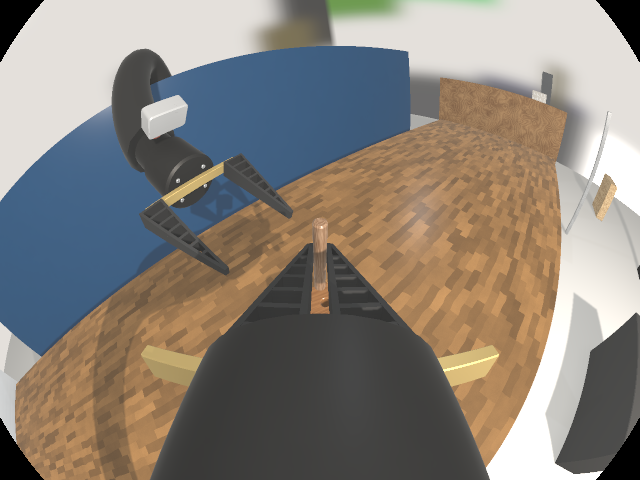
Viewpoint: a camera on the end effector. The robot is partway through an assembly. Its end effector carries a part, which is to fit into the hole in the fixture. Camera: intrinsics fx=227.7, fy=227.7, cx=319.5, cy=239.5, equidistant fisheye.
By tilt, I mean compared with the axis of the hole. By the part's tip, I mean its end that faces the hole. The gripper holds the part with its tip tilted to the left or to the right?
The tip is tilted to the left.
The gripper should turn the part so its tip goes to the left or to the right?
So the tip goes to the right.
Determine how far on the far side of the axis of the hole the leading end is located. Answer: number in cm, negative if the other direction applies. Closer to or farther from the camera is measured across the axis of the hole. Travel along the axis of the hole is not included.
-1.10
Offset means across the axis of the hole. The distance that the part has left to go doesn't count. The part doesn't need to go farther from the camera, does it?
Yes, it does.
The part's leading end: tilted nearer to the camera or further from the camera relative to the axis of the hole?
further
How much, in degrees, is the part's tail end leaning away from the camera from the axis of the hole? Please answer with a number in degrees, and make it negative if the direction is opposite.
-8
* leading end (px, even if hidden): x=319, y=286
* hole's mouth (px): x=325, y=302
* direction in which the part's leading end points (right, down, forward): [0.00, 0.65, 0.76]
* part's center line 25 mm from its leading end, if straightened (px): x=315, y=267
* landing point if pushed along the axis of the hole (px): x=326, y=311
